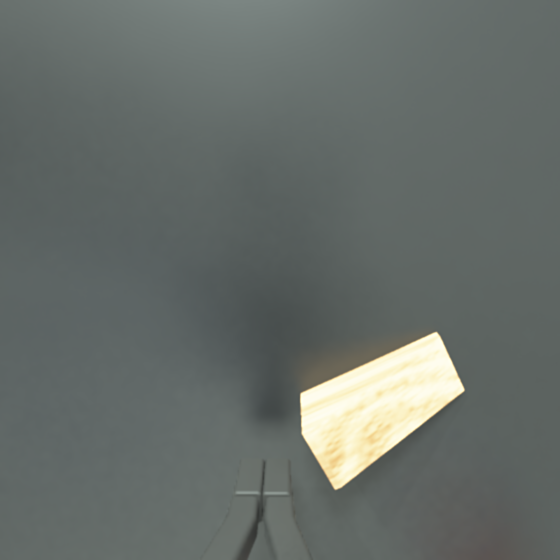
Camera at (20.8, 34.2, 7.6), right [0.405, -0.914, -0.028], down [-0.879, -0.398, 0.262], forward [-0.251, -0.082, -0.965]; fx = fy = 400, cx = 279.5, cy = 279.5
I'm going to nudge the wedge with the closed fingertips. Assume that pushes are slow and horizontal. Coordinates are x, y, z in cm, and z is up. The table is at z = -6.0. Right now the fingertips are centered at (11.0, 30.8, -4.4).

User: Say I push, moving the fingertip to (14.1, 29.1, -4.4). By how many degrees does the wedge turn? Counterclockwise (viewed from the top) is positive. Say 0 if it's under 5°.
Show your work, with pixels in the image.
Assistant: The push goes from (265, 472) to (347, 419).
In the image, it goes mostly right.
The center of mass is at (366, 410). Projected to the push's height, it's at (370, 422).
The push's line passes above the center of mass.
Pushing right, above the center of mass, turns it clockwise.
Answer: -12

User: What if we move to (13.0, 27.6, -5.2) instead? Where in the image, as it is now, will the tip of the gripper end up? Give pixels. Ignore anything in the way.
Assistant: (367, 445)

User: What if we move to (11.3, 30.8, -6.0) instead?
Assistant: (271, 437)
